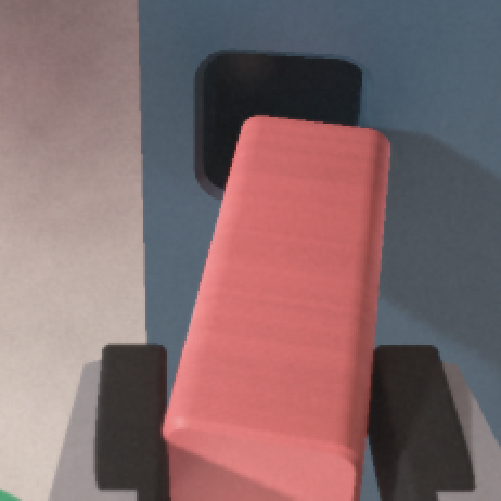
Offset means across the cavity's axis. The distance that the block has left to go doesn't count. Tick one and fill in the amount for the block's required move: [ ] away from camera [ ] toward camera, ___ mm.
Toward camera, 4.4 mm
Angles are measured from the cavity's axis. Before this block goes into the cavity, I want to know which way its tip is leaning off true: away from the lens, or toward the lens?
Toward the lens
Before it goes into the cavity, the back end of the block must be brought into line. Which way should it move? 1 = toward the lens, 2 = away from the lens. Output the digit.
1
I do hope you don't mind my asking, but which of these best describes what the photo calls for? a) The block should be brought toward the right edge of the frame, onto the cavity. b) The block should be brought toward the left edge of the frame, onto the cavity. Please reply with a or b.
b
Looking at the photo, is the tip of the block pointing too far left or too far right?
It's pointing too far right.
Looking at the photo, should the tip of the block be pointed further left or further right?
It should be pointed further left.
